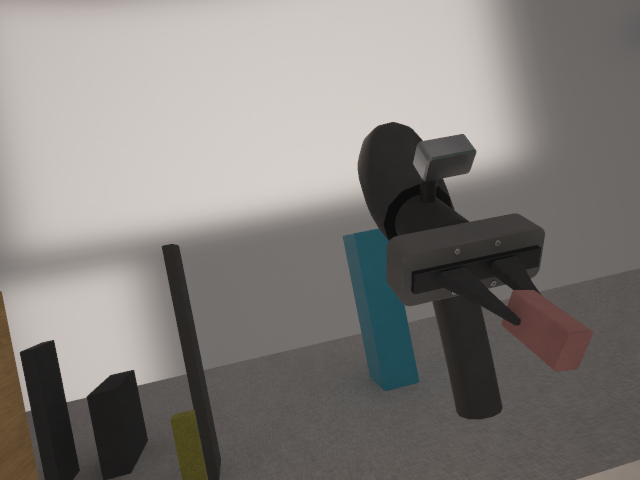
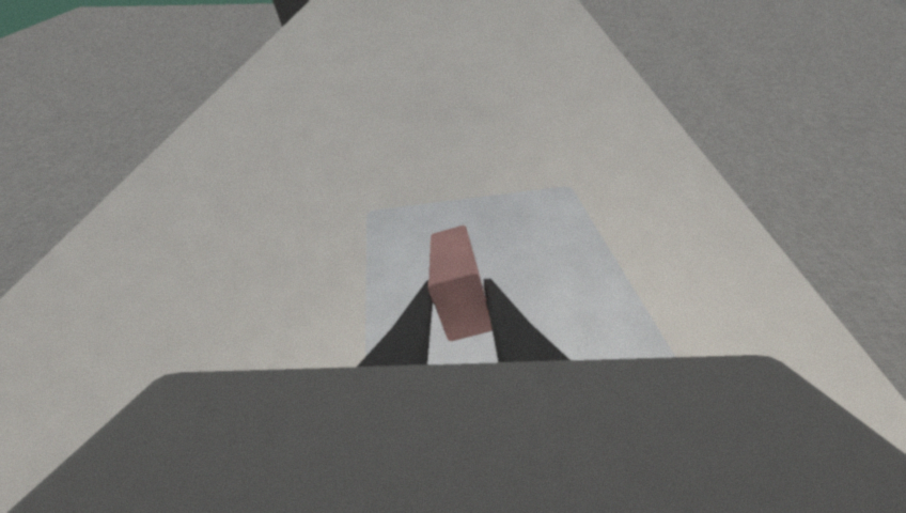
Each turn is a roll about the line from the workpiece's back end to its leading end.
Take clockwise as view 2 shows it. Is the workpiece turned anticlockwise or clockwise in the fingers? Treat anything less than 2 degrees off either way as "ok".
Anticlockwise
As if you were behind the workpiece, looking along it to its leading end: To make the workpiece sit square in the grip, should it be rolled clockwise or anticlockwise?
Clockwise
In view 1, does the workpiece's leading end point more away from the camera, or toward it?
Toward
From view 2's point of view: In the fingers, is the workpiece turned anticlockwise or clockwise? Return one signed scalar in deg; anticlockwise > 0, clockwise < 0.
14
